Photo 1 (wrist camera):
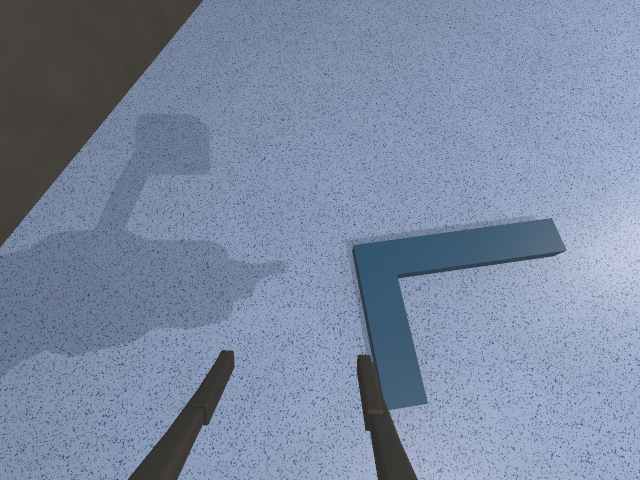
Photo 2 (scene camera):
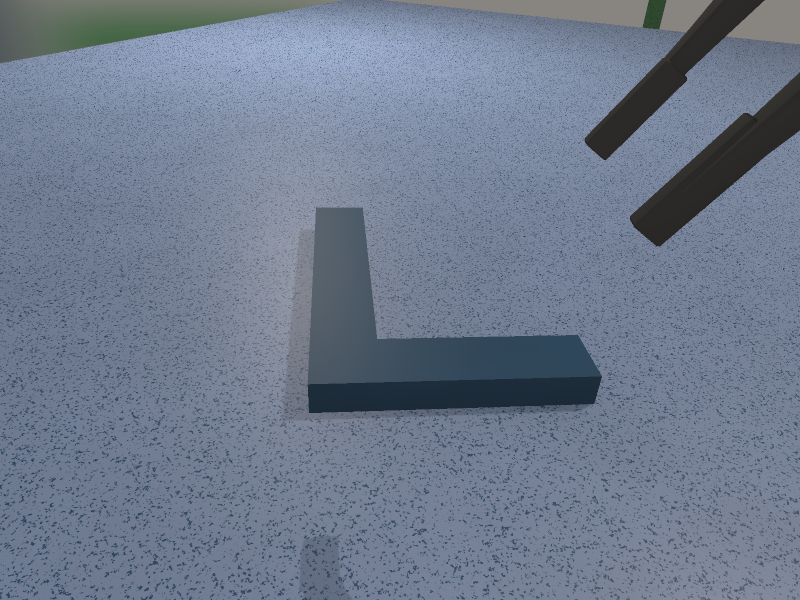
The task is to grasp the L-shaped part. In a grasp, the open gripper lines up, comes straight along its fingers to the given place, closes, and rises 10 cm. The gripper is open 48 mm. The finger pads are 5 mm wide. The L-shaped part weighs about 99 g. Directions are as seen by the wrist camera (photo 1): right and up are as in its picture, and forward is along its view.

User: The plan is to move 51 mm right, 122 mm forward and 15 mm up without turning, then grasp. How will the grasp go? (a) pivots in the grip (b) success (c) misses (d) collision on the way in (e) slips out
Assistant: b
